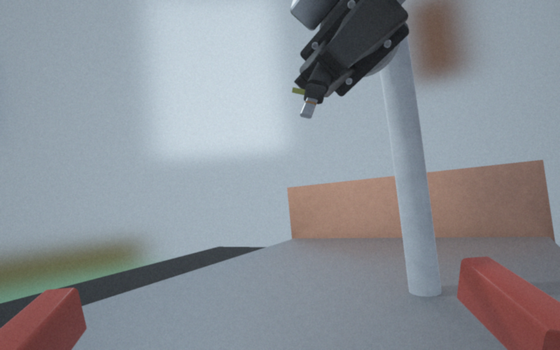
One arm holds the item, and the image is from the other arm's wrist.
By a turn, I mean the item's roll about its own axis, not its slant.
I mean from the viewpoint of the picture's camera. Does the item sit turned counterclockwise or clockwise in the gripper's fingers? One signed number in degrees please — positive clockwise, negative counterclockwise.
-32

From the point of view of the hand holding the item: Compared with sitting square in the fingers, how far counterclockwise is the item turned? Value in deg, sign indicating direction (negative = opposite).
-32

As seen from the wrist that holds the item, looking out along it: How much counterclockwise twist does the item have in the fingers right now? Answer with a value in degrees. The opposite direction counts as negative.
-32
